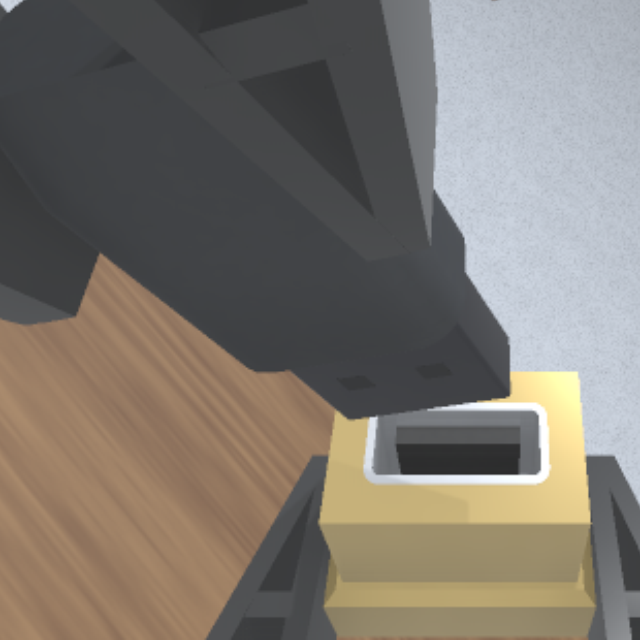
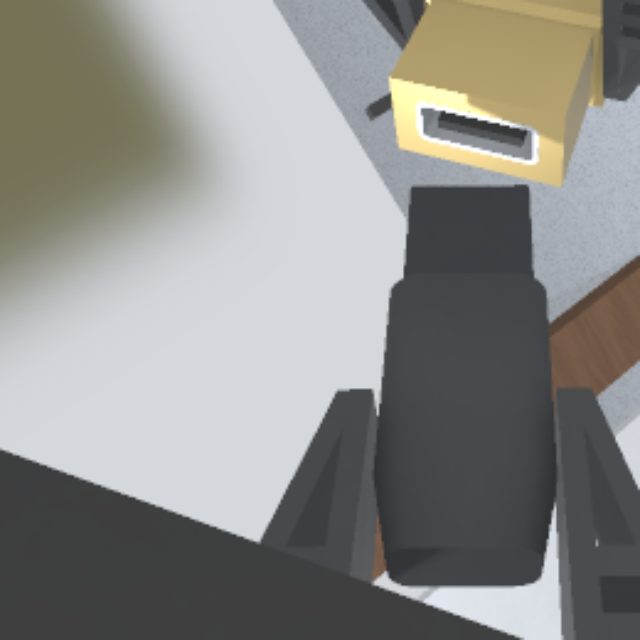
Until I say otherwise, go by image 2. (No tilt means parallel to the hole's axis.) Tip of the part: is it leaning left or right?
Left.
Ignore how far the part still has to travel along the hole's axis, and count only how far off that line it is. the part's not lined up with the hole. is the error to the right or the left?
to the right
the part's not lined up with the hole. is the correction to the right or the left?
to the left
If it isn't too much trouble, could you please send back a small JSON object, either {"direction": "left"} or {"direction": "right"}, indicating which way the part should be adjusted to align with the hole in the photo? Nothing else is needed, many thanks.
{"direction": "left"}
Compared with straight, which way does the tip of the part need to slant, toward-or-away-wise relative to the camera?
Toward the camera
